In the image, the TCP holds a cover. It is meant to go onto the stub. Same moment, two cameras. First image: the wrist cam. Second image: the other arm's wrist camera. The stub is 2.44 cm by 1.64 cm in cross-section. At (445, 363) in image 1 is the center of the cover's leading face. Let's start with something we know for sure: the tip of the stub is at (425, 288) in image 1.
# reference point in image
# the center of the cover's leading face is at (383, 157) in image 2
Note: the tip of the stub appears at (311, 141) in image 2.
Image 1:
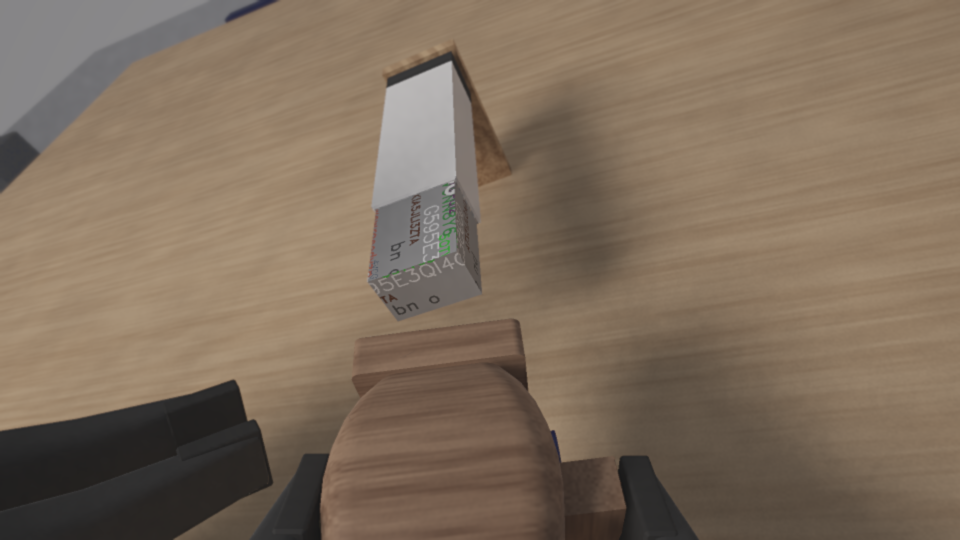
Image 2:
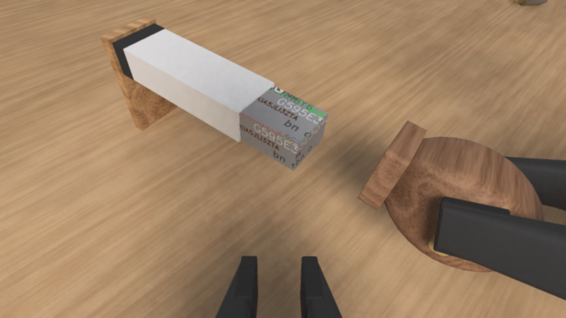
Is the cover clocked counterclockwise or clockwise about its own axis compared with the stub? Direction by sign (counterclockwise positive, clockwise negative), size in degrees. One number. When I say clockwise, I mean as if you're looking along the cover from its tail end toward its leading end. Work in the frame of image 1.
-16
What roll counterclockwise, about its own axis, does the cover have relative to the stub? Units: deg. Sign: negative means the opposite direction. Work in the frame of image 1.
-16
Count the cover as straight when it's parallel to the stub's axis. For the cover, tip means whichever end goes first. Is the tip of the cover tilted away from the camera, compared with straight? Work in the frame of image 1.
No
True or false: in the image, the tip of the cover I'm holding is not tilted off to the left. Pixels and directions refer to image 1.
False
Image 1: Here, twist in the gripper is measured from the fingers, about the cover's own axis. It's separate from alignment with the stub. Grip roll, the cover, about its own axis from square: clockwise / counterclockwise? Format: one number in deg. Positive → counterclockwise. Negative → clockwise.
7
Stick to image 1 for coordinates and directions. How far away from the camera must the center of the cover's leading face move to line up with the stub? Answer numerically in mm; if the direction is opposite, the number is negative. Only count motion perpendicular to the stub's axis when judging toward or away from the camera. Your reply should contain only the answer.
7.0
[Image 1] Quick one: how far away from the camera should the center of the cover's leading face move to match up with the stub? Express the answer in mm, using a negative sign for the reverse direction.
7.0
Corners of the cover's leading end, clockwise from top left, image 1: (352, 337), (519, 316), (526, 385), (381, 403)
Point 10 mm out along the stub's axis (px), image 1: (425, 317)
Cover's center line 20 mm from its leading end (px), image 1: (449, 451)
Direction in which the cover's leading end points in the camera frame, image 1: [-0.08, -0.73, 0.68]
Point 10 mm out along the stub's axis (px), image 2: (331, 152)
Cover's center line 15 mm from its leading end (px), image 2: (417, 177)
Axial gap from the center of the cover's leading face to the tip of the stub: 29.3 mm
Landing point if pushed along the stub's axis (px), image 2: (320, 125)
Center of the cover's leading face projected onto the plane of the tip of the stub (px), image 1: (444, 268)
